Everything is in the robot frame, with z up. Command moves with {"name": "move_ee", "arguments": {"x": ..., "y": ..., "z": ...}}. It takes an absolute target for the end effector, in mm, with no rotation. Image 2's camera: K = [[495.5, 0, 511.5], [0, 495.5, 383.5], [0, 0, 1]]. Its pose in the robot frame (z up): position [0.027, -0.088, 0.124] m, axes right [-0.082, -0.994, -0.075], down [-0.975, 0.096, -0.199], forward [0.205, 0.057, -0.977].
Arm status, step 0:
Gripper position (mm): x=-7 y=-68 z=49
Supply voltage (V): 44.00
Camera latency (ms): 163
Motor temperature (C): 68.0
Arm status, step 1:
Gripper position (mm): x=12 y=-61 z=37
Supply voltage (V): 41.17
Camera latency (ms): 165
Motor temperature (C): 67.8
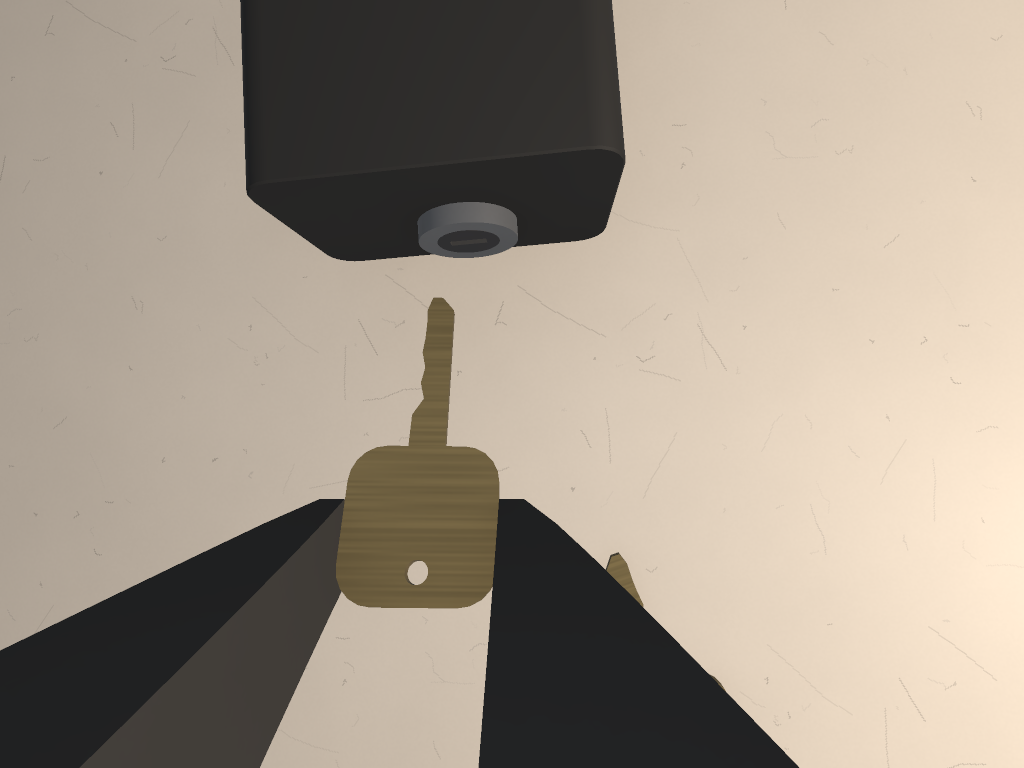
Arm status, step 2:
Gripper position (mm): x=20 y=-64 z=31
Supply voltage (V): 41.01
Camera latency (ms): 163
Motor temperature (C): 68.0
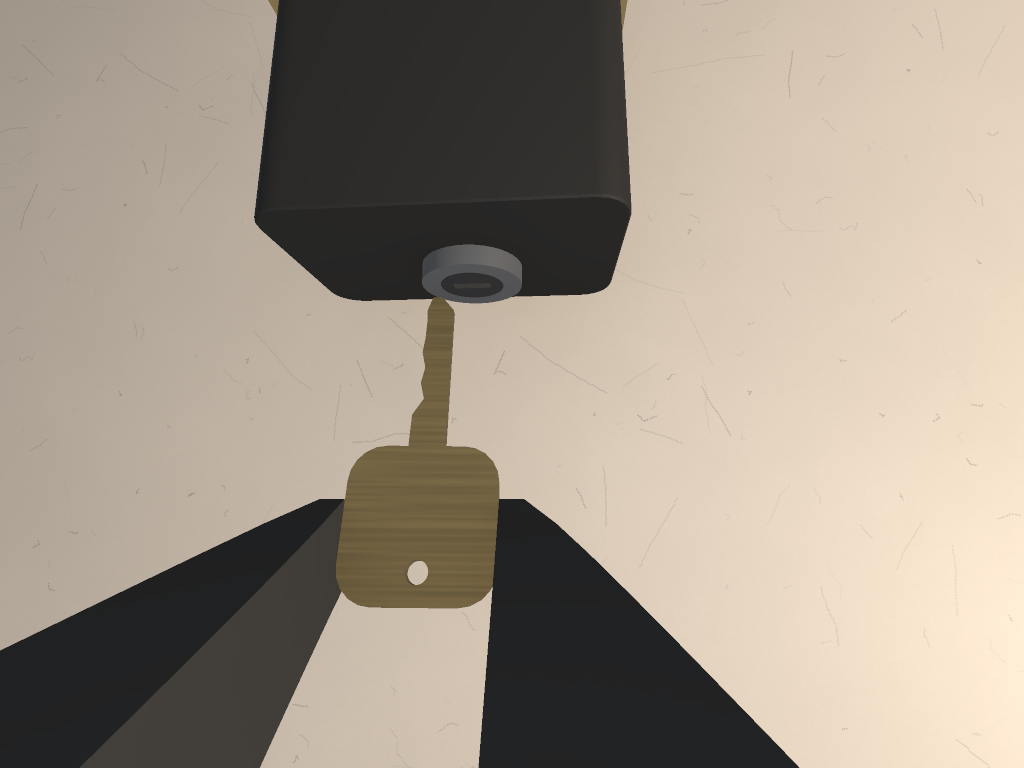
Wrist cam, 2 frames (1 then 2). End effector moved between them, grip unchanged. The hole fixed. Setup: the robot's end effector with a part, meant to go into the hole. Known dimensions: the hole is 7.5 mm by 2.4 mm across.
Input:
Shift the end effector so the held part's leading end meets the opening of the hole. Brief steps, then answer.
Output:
Now at x=20 y=-64 z=31
Move by x=1 y=-8 z=3
x: 20 + 1 = 21
y: -64 - 8 = -72
z: 31 + 3 = 34
So: {"name": "move_ee", "arguments": {"x": 21, "y": -72, "z": 34}}
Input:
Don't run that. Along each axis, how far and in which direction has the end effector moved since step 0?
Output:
x=27 y=4 z=-18
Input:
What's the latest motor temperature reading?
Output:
68.0 C
